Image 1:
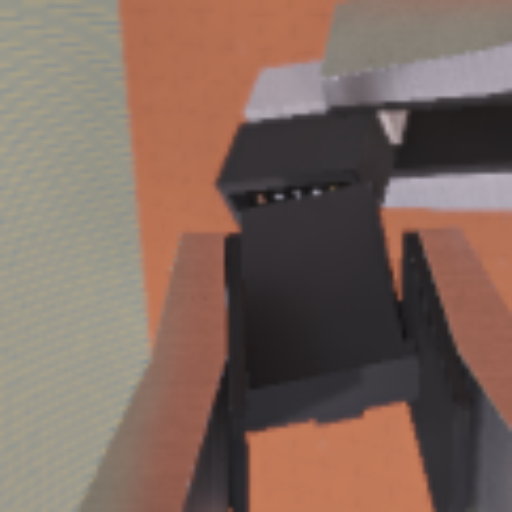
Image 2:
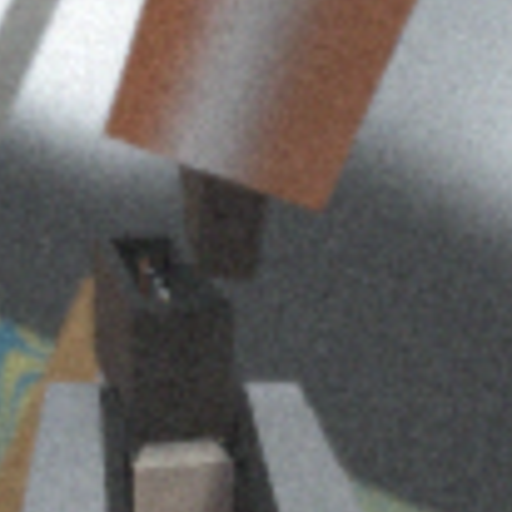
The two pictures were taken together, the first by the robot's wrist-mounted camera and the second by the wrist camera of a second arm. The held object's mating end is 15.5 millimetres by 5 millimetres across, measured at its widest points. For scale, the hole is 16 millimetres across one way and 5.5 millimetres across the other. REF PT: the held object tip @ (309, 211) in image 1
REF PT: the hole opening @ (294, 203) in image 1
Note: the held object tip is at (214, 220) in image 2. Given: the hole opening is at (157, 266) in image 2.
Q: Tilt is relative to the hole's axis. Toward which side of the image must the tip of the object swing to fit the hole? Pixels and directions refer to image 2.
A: Right
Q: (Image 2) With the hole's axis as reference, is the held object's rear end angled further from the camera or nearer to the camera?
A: nearer
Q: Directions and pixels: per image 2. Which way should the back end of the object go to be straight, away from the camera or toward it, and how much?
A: Away from the camera, 19 degrees.
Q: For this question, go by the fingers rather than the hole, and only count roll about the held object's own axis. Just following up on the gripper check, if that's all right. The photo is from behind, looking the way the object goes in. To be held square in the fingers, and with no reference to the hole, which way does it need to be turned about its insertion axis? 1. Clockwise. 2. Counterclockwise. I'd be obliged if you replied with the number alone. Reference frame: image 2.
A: 1
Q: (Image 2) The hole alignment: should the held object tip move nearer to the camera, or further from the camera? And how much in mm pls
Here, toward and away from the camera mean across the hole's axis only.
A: further, 4 mm
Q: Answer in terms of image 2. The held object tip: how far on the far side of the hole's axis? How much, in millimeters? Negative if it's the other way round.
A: -4
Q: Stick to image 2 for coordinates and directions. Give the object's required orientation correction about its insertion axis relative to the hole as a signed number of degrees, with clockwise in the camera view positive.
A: -8°
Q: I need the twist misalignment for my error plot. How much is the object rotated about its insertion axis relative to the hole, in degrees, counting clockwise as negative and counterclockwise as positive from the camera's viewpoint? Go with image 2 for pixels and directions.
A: -8°
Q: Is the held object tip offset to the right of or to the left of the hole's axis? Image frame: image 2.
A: right
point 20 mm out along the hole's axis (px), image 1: (248, 342)
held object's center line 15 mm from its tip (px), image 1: (320, 308)
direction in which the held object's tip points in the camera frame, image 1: [-0.03, -0.45, 0.89]
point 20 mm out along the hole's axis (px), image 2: (157, 35)
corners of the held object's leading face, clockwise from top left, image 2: (177, 163), (234, 166), (256, 283), (191, 280)
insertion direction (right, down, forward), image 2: [0.01, 0.99, 0.17]
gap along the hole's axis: 5 mm
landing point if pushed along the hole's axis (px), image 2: (214, 282)
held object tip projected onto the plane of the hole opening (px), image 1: (320, 177)
